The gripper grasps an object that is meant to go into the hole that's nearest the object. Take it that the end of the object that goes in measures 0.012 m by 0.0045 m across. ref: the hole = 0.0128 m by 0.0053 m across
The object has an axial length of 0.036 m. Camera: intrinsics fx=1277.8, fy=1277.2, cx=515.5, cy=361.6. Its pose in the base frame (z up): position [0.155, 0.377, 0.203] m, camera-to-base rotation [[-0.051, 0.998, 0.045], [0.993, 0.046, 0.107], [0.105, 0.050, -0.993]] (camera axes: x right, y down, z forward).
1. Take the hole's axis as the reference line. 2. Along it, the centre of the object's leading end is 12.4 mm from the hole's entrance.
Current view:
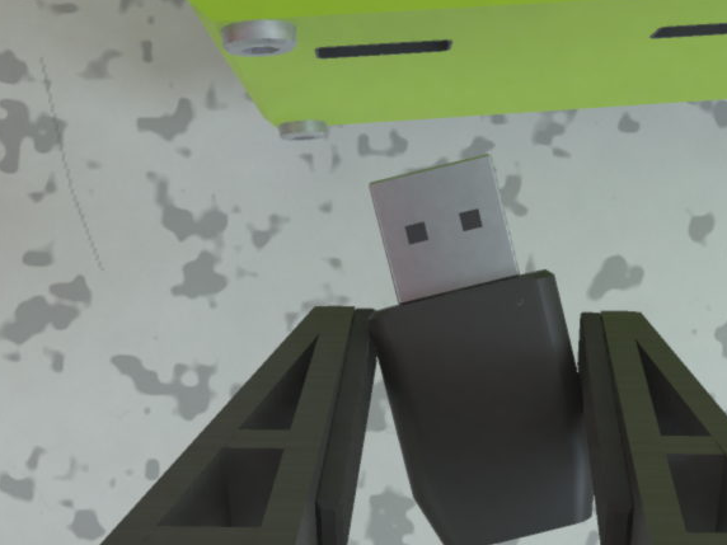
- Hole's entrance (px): (383, 49)
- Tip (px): (429, 169)
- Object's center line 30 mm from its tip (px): (503, 468)
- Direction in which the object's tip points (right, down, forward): [-0.24, -0.97, -0.09]
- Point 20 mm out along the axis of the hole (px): (401, 252)
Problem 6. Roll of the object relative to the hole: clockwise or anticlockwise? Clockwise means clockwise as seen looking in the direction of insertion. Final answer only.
Anticlockwise
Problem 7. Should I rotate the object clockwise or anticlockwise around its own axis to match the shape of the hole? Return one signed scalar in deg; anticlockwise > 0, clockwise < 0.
-4
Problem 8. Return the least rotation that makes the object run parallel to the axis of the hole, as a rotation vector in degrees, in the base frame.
[0, -1, -9]
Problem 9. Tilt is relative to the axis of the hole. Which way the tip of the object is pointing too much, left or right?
It points too much to the left.
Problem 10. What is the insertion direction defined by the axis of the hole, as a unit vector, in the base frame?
[-0.99, -0.13, 0.00]
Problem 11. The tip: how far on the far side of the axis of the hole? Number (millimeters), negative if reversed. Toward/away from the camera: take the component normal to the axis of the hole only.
-3.8
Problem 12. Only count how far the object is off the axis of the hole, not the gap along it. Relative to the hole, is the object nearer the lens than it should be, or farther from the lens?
Nearer
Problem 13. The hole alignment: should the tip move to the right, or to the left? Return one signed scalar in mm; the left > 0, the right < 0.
3.5
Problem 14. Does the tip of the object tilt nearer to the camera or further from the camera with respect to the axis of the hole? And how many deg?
Nearer, 1°
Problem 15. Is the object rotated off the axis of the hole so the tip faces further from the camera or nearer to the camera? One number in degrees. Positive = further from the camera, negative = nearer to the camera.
-1
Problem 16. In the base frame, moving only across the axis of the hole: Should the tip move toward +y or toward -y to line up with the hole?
-y
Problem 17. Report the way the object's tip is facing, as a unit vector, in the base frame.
[-0.96, -0.29, 0.02]
